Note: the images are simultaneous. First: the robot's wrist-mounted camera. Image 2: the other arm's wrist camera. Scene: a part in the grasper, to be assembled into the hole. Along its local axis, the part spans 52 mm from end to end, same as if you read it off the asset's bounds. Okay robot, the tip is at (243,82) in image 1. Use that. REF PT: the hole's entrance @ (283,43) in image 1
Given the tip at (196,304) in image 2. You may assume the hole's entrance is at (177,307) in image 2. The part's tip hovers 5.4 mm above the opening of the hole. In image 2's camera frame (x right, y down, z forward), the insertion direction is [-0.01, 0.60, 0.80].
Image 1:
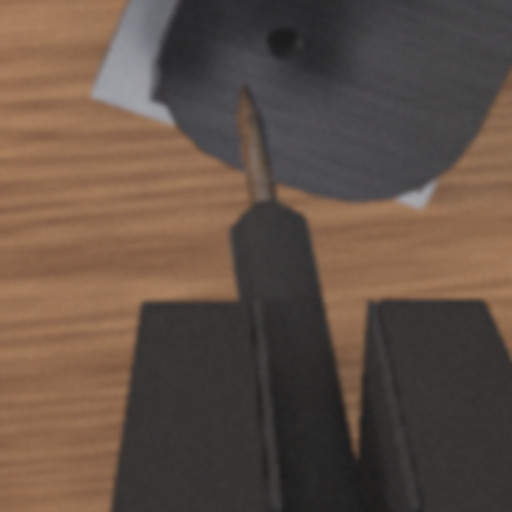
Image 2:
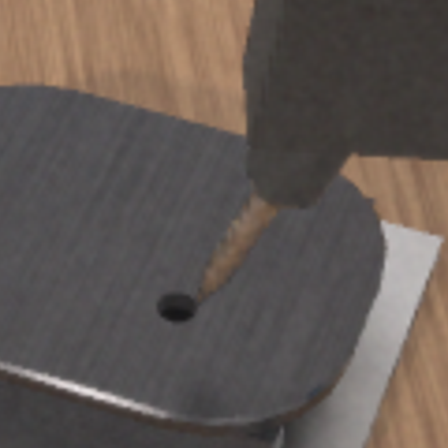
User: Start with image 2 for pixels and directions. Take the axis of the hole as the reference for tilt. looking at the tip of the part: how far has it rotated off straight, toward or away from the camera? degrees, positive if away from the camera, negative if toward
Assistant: -9°

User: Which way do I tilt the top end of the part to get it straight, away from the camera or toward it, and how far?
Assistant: Toward the camera, 9 degrees

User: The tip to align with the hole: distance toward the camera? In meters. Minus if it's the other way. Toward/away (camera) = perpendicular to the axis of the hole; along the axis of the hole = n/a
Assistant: -0.004

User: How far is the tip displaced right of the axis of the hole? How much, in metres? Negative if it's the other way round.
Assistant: 0.002

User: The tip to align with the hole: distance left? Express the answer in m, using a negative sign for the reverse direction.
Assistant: 0.002
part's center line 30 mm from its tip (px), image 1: (300,413)
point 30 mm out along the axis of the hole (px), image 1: (322,244)
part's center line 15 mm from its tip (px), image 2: (281,177)
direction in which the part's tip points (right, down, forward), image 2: [-0.41, 0.62, 0.67]
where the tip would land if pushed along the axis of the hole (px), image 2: (192,345)
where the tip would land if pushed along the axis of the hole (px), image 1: (239,53)

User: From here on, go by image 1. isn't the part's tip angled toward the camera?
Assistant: yes

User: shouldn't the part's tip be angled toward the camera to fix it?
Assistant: no
